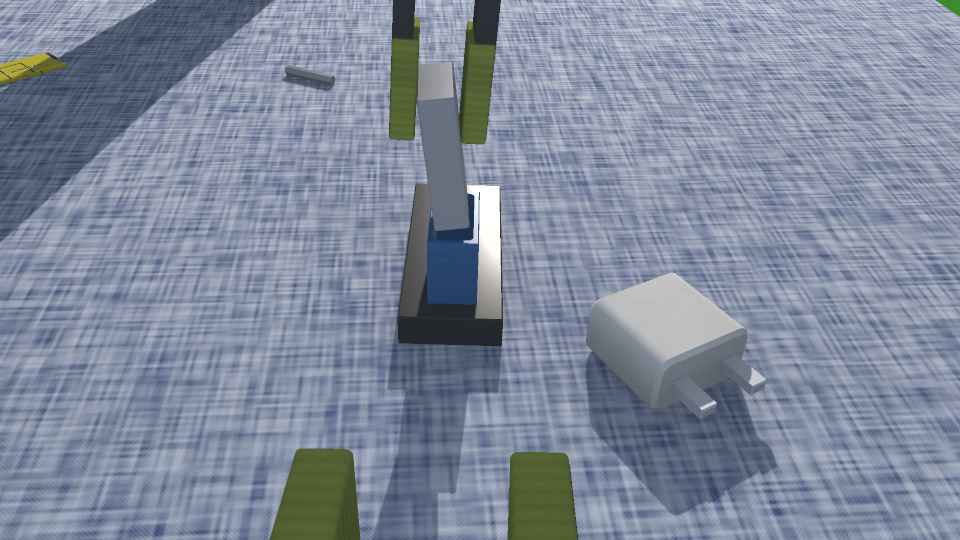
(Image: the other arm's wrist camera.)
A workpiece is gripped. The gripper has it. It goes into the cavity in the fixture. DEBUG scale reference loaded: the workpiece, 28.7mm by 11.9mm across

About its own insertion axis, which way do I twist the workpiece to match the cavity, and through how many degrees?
Clockwise, through 3 degrees.
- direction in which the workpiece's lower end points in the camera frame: [0.09, 0.80, 0.59]
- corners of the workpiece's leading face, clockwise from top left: x=435, y=189, x=465, y=186, x=468, y=228, x=435, y=231
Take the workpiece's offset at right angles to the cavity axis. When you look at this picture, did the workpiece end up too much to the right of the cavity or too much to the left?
left
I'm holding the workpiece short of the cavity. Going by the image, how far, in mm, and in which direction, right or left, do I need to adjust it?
1.2 mm, right
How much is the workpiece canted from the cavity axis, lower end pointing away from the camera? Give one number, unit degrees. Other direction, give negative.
-1
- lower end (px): x=451, y=207
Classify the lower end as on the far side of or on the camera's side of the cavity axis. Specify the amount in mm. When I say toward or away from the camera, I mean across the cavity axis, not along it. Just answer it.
camera's side, 4.2 mm
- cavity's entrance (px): x=454, y=215
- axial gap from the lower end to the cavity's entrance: 6.1 mm
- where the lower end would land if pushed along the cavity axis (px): x=451, y=222
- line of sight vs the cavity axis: 57 degrees
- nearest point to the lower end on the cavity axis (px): x=454, y=201
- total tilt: 7 degrees
